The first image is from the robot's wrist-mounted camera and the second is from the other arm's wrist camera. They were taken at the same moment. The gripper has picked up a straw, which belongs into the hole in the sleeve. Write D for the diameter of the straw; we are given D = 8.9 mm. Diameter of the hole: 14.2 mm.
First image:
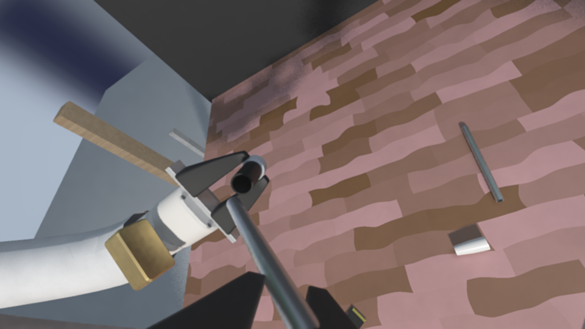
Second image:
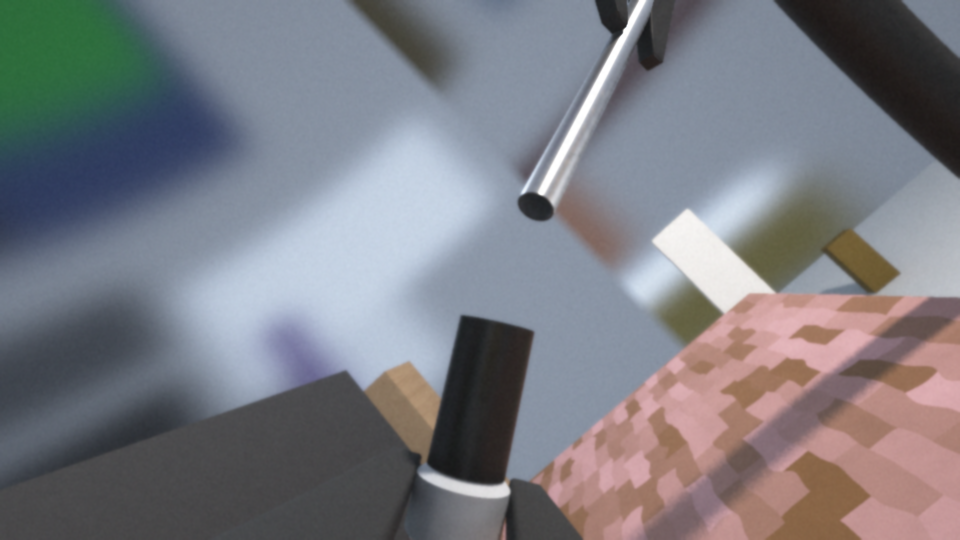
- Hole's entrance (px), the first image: (241, 184)
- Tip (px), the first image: (233, 203)
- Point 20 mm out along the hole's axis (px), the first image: (233, 195)
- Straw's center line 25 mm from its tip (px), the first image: (242, 218)
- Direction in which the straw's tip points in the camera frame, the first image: [-0.37, -0.20, 0.91]
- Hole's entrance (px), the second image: (497, 323)
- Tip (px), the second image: (535, 207)
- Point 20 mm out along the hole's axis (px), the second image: (515, 237)
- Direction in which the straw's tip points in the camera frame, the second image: [-0.41, 0.73, -0.55]
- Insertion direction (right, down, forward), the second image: [-0.22, 0.96, -0.17]
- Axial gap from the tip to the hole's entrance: 28 mm
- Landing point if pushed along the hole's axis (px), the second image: (510, 326)
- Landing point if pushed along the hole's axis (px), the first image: (245, 186)
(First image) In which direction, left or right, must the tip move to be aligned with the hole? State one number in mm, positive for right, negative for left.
-3
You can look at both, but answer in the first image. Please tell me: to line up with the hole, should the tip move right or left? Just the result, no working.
Left
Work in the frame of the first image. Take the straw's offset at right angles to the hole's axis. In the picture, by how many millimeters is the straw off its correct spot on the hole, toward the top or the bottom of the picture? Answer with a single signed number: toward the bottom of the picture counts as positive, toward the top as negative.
+2 mm
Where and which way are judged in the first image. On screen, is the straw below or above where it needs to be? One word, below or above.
below
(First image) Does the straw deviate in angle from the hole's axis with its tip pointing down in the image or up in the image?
Down
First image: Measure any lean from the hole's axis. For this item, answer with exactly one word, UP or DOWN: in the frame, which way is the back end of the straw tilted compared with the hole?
UP
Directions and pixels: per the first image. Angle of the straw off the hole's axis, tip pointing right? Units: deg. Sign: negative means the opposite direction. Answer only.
-28
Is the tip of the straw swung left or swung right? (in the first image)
It's swung left.
